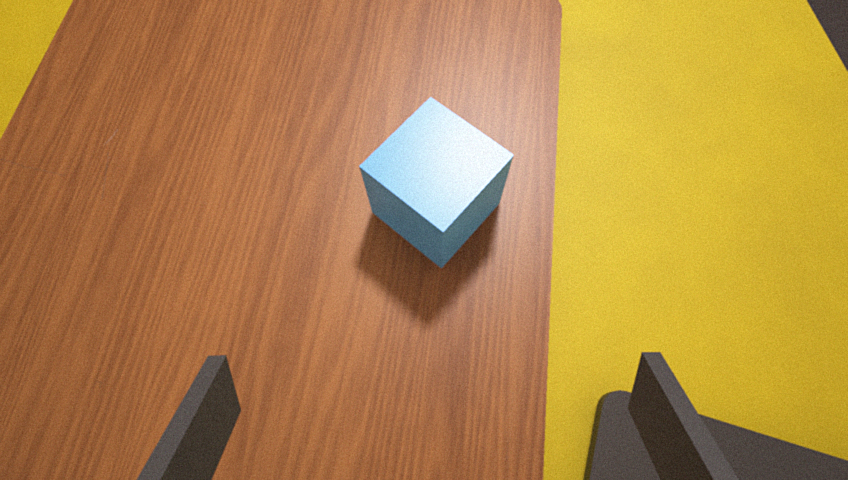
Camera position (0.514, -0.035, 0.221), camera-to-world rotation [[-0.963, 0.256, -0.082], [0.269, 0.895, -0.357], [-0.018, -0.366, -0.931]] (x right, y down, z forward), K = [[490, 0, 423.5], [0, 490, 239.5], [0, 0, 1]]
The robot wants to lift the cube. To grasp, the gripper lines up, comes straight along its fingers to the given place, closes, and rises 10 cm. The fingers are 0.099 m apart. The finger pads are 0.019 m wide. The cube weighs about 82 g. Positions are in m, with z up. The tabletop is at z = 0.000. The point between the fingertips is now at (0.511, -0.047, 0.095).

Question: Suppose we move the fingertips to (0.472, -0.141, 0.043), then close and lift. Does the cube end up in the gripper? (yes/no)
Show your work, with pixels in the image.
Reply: Open fingertips: (342, 145) and (577, 142)
Their height above the table: 0.043 m
Way in: clear.
The fingers overlap it by 0.014 m from their tips.
Width at the pads: 0.063 m
Once gripped, the pads press on it head-on.
Weight: about 82 g
Center of mass: (436, 186)
The pads can hold that.
Answer: yes
